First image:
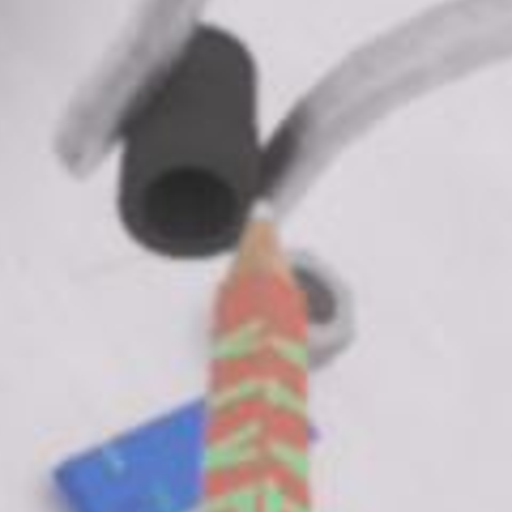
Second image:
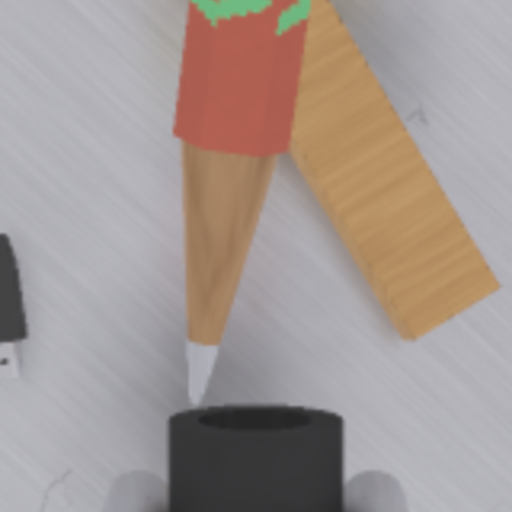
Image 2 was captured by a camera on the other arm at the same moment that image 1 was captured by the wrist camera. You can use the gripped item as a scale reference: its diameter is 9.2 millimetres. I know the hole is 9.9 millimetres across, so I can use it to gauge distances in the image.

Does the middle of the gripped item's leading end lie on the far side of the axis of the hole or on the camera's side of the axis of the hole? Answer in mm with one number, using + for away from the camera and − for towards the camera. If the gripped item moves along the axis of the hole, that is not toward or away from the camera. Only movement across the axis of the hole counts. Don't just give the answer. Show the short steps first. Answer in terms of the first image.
The first image: leading end at (261, 203), hole at (189, 205)
The second image: leading end at (195, 402), hole at (255, 419)
Let g be the gap along the axis, d the offset away from the first image's camera, and s the offset to the right in the first image
s ≈ 7.4 mm
In the first image it looks -0.3 mm out along the axis: 0.61 g + 0.79 d - 0.03 s = -0.3
In the second image it looks 1.4 mm out along the axis: 0.98 g + 0.15 d - 0.1 s = 1.4
Solving: g = 2.5 mm, d = -2.0 mm
=> -2.0
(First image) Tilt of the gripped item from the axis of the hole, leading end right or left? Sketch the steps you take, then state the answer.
Leading end at (261, 203)
30 mm back along its center line: (257, 361)
If it were straight, that would be at (267, 417)
The difference has a component of 11.6 px left
At about 11.74 px/mm, that's 11.6 / 11.74 = 1.0 mm
Its rear end leans asin(1.0 / 30) = 2° that way, so its leading end points right
=> Right
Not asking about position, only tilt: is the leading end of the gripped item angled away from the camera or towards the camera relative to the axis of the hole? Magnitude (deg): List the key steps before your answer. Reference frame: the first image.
Leading end at (261, 203)
30 mm back along its center line: (257, 361)
If it were straight, that would be at (267, 417)
The difference has a component of 51.7 px towards the camera
At about 8.56 px/mm, that's 51.7 / 8.56 = 6.0 mm
Its rear end leans asin(6.0 / 30) = 12° that way, so its leading end points away from the camera
=> Away, 12°
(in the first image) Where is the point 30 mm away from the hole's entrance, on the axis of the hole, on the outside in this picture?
(182, 415)
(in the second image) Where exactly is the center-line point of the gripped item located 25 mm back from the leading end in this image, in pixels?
(236, 99)
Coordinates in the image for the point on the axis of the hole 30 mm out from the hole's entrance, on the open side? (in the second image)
(255, 60)
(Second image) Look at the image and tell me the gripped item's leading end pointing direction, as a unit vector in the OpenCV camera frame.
[-0.14, 0.93, 0.34]
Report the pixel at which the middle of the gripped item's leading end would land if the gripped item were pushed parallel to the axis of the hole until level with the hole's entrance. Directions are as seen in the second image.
(195, 432)
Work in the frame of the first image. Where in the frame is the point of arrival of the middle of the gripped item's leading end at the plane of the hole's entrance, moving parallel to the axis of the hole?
(260, 188)
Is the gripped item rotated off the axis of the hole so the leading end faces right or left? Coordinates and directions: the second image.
Left
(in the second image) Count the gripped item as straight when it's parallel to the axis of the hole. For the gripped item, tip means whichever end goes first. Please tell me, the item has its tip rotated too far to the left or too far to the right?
Too far to the left.
